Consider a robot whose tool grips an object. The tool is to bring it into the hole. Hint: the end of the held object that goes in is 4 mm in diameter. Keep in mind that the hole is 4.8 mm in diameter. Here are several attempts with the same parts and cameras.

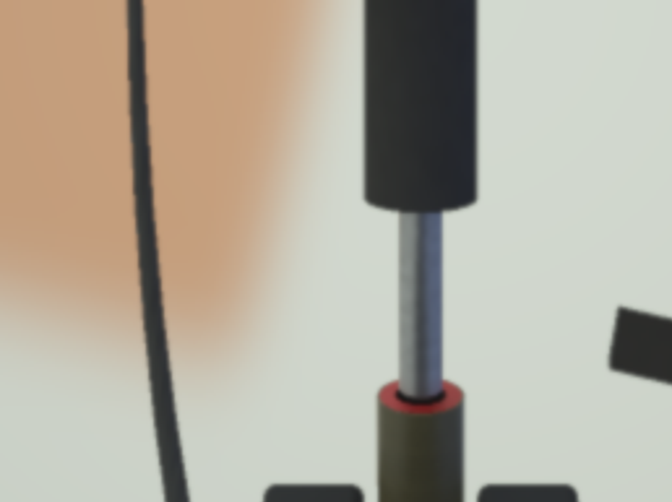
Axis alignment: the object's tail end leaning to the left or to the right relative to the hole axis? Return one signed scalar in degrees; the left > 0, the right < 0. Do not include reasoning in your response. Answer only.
0
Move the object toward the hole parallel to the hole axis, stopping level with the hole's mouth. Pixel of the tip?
[420, 394]

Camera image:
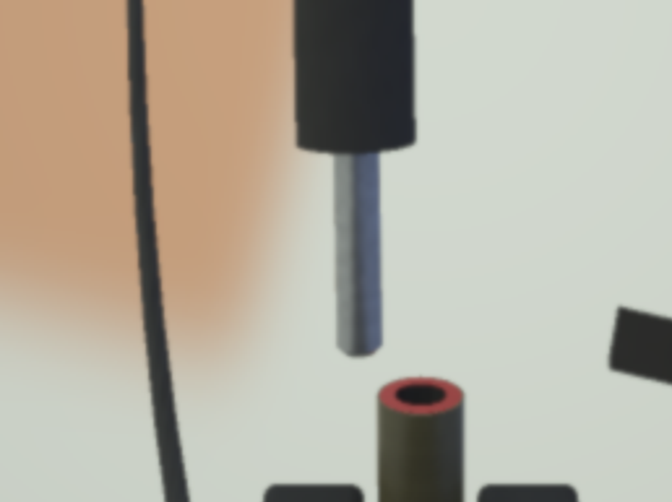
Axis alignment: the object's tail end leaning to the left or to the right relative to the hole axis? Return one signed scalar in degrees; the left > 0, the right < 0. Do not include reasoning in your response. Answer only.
1
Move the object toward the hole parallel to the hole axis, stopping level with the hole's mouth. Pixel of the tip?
[360, 422]

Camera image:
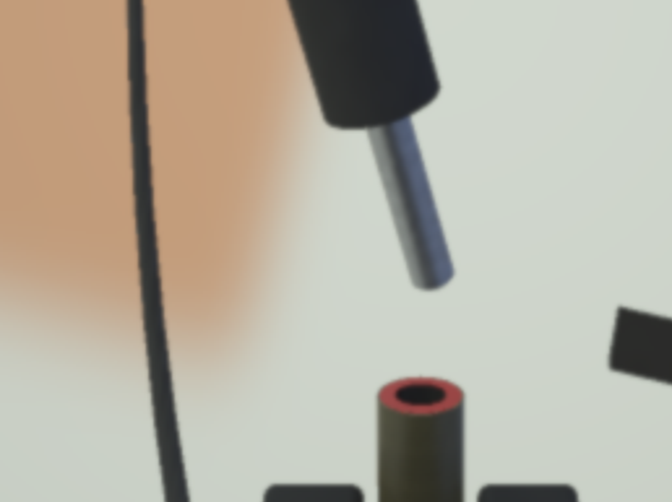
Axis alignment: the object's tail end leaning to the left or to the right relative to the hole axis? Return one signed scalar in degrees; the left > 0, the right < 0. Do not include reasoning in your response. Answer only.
14
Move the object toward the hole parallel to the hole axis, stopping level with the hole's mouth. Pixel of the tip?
[434, 402]

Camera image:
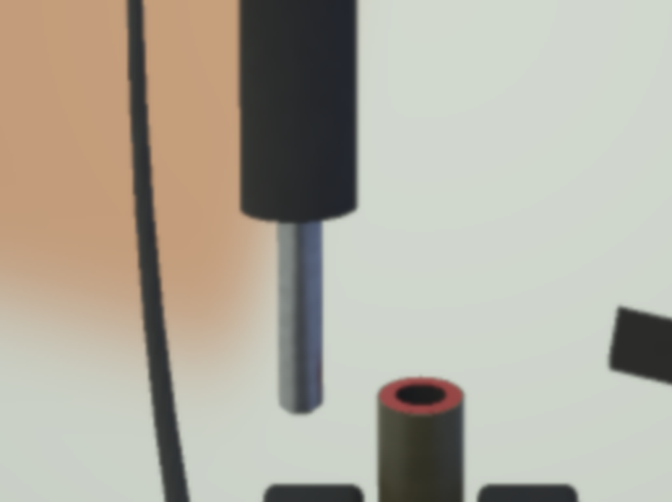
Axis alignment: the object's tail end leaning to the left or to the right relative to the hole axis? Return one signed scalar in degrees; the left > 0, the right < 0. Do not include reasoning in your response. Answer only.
0
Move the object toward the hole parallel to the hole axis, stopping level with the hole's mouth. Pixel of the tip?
[301, 409]

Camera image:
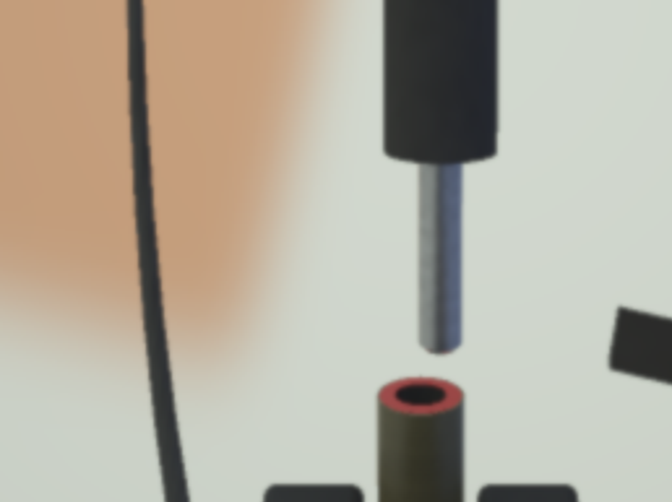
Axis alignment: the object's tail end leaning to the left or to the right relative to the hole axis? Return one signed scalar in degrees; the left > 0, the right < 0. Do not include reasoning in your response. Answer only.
0
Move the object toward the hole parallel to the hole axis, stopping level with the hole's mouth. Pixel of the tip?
[440, 396]

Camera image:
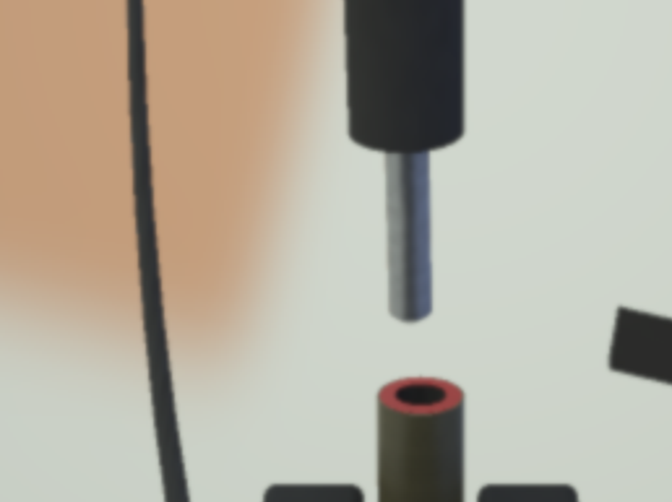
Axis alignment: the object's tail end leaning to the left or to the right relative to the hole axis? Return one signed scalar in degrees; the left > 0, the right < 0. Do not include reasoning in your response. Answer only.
1
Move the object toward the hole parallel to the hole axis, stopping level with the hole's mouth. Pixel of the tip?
[410, 391]

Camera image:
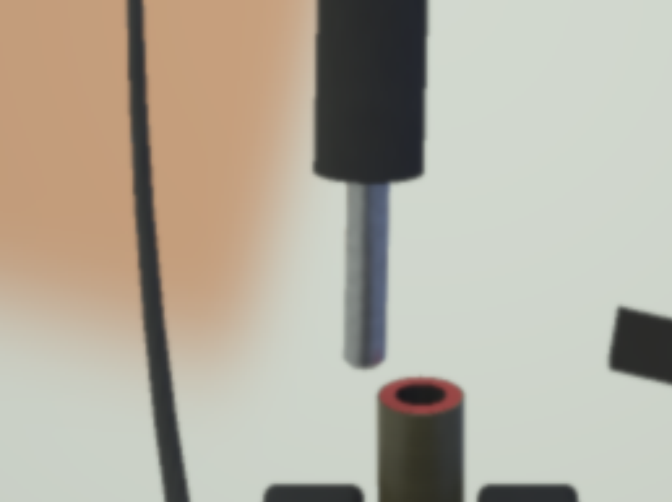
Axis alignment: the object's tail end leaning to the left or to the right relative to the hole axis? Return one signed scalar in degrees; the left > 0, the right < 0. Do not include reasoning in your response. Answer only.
-1
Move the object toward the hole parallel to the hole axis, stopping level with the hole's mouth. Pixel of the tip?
[364, 384]

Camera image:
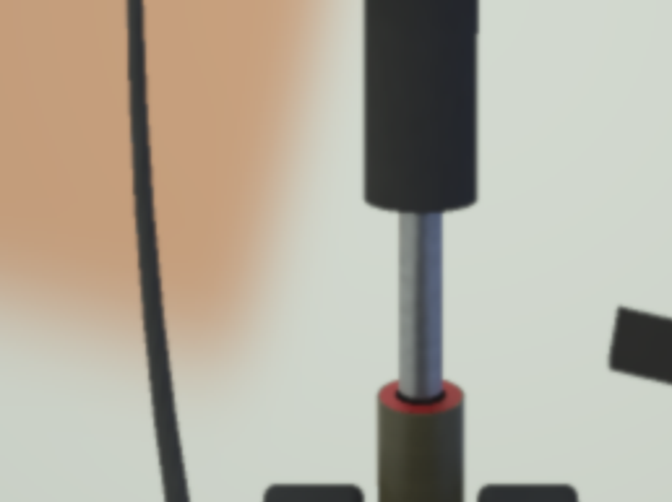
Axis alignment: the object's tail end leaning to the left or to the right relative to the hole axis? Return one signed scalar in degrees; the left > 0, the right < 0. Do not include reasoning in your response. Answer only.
0
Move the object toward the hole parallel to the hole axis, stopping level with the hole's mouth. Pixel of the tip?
[420, 395]
